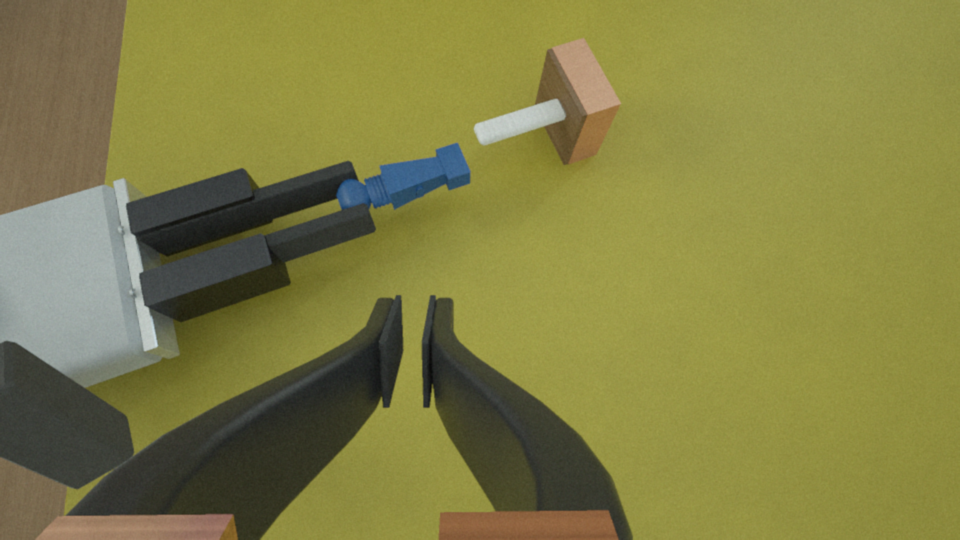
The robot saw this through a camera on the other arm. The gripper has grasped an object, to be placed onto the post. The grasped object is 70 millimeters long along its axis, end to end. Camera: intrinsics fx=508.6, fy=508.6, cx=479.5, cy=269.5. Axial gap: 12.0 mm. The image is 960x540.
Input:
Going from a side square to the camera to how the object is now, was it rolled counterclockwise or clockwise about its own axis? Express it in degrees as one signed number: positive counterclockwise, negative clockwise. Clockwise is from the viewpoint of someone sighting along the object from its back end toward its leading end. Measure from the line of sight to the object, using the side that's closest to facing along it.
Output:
29.6
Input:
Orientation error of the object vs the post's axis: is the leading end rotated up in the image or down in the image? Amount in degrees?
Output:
Down, 0.2 degrees
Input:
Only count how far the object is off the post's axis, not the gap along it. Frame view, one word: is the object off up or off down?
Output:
down
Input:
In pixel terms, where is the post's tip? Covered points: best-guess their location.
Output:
[477, 135]
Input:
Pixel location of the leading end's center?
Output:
[464, 163]
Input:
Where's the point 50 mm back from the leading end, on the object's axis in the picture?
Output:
[375, 191]
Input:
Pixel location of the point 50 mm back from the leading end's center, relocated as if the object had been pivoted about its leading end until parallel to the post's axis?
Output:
[375, 192]
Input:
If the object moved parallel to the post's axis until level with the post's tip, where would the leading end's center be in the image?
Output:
[484, 156]
